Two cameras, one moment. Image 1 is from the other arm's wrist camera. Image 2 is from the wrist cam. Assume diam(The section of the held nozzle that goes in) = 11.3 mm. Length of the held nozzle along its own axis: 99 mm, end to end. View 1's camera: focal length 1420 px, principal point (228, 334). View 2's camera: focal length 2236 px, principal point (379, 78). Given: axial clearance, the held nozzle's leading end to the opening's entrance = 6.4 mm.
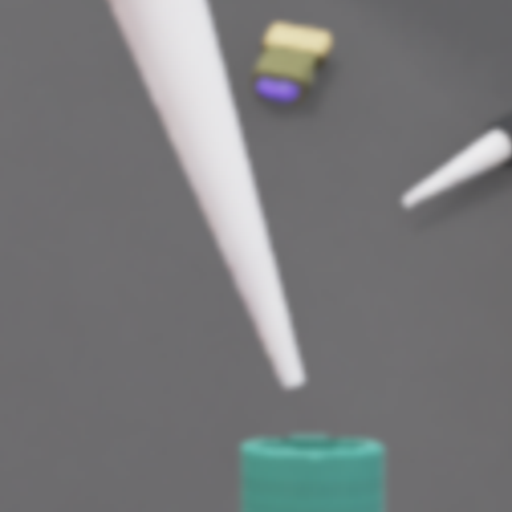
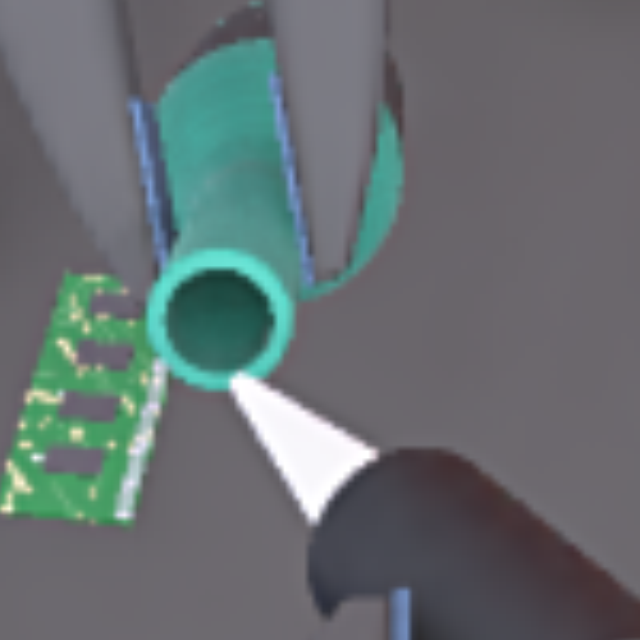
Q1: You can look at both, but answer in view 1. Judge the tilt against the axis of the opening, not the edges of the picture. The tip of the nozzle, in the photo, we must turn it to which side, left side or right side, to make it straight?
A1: left
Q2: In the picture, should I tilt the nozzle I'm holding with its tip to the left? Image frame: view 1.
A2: Yes
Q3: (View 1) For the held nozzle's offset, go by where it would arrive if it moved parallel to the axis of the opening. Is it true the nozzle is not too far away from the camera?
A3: No
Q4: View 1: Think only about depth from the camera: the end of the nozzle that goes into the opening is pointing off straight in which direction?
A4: Toward the camera
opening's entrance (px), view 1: (312, 444)
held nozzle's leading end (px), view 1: (293, 384)
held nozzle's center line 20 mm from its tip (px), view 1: (237, 223)
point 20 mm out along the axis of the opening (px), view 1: (312, 267)
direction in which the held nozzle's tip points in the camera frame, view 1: [0.33, 0.94, -0.03]
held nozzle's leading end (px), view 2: (240, 384)
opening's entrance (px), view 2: (219, 321)
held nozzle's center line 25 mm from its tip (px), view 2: (309, 452)
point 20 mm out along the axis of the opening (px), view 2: (202, 370)
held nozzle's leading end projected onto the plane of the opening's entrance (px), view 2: (245, 368)
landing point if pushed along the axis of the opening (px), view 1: (293, 439)
